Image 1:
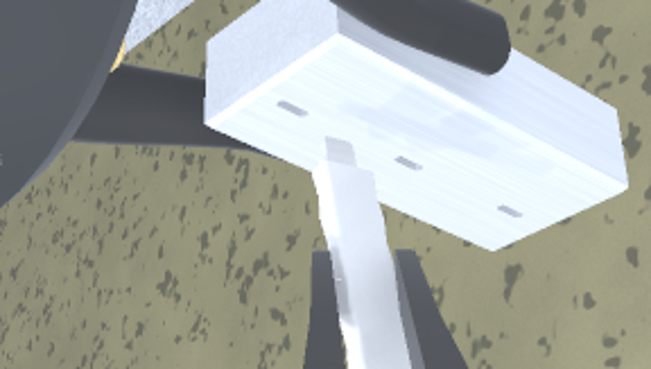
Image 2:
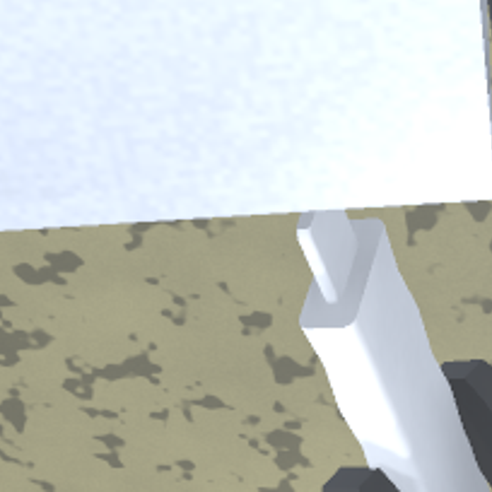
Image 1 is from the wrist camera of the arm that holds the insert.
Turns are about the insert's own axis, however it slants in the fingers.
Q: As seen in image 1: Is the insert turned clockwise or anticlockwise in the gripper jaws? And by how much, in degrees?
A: clockwise, 28°
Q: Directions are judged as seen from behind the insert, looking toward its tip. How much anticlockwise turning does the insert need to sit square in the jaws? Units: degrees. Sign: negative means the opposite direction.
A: 28
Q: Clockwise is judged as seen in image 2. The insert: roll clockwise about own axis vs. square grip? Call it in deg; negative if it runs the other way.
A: -28
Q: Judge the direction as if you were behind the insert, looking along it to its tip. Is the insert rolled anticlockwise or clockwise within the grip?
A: clockwise
